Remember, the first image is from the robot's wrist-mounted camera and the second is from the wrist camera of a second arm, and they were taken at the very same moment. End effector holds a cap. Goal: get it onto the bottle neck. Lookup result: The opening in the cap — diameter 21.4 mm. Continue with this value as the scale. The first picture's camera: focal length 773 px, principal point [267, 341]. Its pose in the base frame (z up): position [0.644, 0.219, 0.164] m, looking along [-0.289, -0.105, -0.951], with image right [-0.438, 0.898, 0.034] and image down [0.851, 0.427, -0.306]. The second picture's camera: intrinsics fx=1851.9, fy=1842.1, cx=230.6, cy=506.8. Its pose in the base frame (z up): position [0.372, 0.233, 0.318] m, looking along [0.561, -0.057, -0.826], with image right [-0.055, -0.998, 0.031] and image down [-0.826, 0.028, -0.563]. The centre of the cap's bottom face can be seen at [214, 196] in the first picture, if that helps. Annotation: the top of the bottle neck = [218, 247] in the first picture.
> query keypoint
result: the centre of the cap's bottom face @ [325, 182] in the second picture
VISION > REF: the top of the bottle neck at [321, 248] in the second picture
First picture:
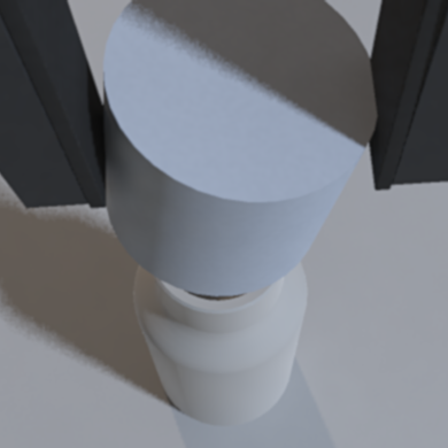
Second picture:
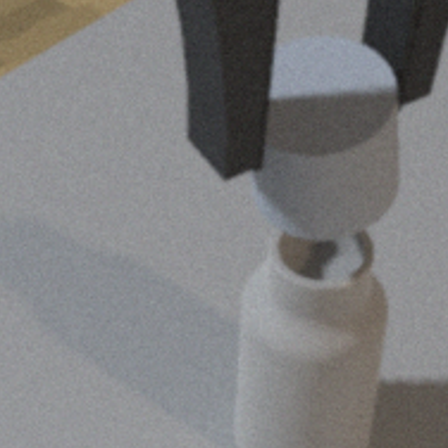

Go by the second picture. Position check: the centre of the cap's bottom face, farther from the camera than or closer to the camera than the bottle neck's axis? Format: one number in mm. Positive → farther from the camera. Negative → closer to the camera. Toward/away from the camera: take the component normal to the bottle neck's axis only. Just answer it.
0.7
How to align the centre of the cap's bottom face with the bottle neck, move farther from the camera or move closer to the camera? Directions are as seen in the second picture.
Closer
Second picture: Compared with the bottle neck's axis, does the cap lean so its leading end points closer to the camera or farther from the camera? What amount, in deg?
Farther, 6°
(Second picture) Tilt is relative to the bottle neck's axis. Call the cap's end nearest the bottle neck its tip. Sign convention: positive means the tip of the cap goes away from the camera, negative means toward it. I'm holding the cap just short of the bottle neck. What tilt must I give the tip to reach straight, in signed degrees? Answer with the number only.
-6
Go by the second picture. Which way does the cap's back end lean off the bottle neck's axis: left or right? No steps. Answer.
Left
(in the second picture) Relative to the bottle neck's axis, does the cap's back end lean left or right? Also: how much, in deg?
Left, 7°
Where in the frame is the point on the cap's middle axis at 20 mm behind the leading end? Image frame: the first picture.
[240, 97]
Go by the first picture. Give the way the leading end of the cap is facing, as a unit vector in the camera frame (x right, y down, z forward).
[-0.19, 0.31, 0.93]
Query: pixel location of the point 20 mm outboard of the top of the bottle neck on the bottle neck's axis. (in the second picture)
[329, 171]
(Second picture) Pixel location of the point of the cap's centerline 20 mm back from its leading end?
[319, 107]
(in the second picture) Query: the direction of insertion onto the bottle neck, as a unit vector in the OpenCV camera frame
[-0.03, 0.56, 0.83]
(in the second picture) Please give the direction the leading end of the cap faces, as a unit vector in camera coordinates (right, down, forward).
[0.10, 0.49, 0.87]
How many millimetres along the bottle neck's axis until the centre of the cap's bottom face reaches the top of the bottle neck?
16.6 mm
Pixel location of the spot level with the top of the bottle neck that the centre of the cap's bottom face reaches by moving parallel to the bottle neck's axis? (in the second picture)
[318, 245]
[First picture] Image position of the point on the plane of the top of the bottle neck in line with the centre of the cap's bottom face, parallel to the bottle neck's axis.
[218, 253]
